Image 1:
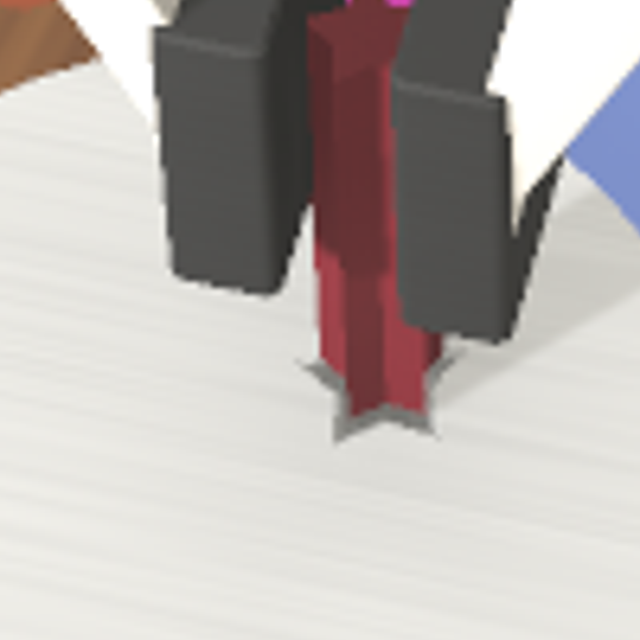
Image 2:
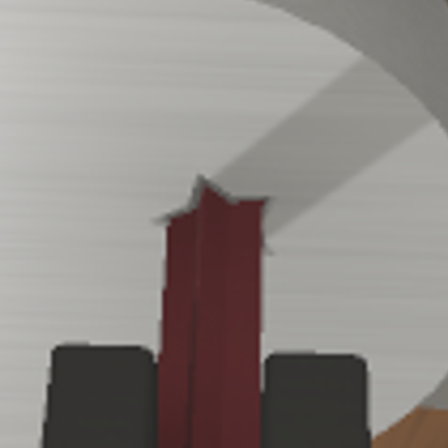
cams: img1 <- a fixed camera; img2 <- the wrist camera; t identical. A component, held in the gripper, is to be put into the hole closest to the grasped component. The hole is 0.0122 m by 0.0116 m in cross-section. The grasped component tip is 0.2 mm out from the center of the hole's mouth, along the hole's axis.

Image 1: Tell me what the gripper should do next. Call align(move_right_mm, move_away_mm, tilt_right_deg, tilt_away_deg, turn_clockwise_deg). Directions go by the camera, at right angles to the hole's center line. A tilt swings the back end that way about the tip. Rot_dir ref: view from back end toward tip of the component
align(-0.2, -0.5, 0, 0, 0)
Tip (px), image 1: (384, 372)
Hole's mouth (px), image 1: (382, 378)
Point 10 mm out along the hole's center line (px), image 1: (379, 313)
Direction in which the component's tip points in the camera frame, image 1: [0.04, 0.49, 0.87]
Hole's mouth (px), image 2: (219, 223)
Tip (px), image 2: (220, 221)
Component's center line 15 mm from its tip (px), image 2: (215, 334)
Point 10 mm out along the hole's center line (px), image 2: (216, 297)
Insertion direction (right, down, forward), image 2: [0.02, -0.84, 0.54]
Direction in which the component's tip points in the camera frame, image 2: [0.02, -0.84, 0.54]
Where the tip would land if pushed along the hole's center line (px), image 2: (220, 220)
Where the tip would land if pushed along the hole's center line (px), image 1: (384, 372)
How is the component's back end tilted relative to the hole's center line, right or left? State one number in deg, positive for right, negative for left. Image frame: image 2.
0
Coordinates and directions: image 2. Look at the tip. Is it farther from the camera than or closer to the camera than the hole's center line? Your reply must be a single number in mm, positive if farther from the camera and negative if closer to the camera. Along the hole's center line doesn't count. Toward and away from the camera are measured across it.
-0.5
